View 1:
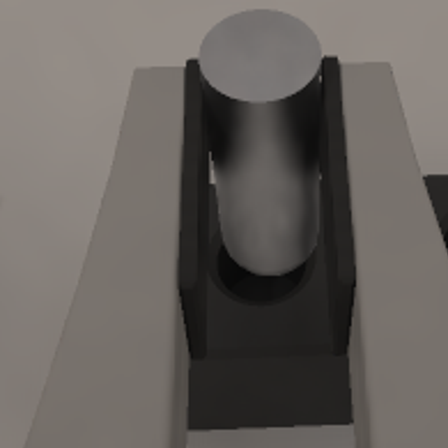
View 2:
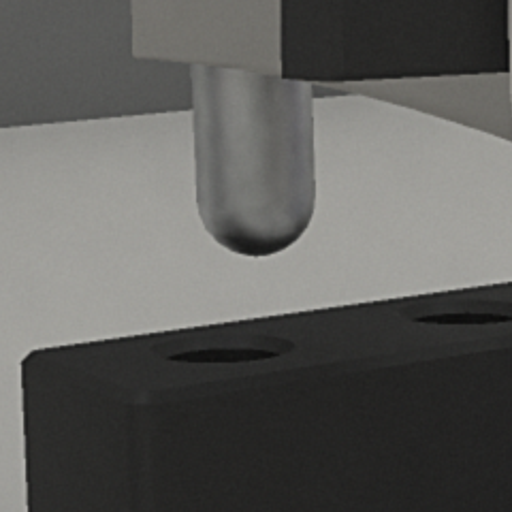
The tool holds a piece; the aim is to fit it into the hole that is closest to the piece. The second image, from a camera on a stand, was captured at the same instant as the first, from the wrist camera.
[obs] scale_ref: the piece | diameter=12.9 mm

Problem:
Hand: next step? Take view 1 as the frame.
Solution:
Shift the piece 1.5 mm left and 5.4 mm away from the camera. Then slide it straight in.
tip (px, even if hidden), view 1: x=271, y=250
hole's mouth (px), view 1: x=261, y=256
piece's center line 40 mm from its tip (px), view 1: x=260, y=58
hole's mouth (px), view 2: x=222, y=347
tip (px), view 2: x=258, y=254
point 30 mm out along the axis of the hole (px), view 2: x=212, y=77
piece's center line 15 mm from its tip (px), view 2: x=252, y=116
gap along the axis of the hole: 10.9 mm
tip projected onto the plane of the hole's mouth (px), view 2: x=261, y=353
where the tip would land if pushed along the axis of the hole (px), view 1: x=273, y=288
